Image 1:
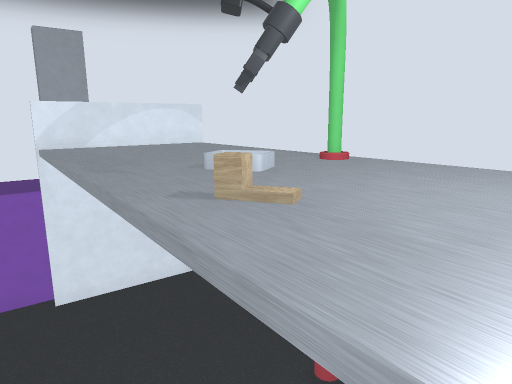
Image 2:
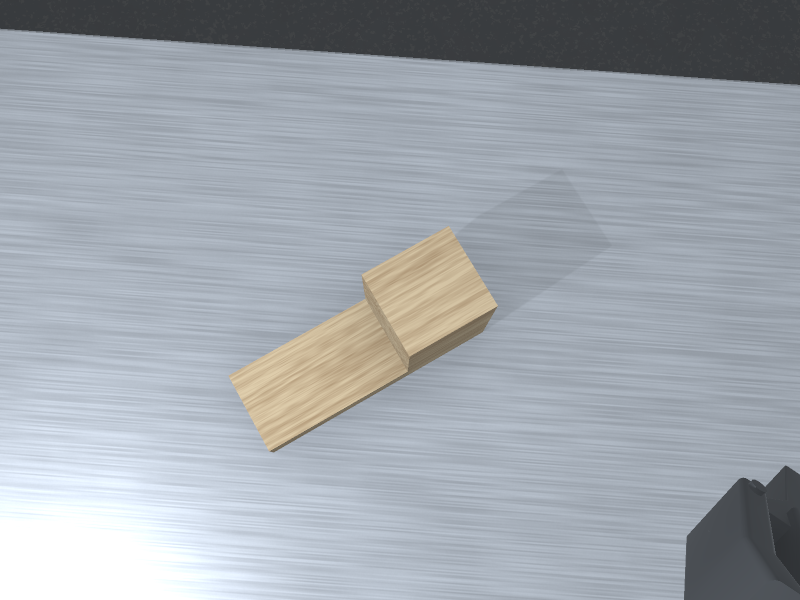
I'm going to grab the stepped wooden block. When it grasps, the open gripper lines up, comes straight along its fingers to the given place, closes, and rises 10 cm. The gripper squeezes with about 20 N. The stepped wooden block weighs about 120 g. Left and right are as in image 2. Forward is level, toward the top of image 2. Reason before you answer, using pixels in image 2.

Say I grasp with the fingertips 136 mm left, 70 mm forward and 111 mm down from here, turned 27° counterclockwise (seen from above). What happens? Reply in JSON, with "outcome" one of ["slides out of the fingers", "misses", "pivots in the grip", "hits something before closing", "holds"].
Open fingertips: (339, 374) and (515, 396)
Their height above the table: 68 mm
Way in: clear.
Between the pads: nothing. They close 7 mm short of it.
Answer: {"outcome": "misses"}
